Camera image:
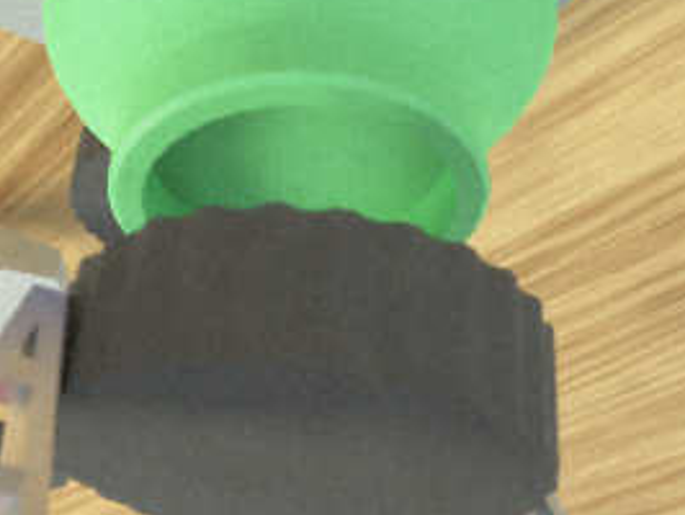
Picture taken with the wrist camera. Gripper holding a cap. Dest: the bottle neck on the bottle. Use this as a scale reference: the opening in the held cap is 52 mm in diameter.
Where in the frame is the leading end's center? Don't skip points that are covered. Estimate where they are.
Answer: (307, 350)
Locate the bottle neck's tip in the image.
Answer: (299, 211)
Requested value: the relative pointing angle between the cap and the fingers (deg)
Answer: 6°
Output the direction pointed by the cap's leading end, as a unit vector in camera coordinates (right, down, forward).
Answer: [0.07, -0.79, 0.61]
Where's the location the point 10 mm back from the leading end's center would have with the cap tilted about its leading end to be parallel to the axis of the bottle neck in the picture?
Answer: (308, 428)
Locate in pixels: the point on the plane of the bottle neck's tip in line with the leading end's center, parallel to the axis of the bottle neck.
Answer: (306, 204)
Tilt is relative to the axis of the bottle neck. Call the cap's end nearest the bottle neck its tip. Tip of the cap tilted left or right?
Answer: Right
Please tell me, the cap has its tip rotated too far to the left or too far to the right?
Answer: Too far to the right.
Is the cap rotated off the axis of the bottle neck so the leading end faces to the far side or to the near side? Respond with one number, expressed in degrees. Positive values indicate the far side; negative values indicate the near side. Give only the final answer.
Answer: 1
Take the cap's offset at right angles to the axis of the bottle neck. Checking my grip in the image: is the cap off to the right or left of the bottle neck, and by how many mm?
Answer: Right, 0.9 mm
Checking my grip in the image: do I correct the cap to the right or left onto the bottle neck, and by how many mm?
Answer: Left, 0.9 mm
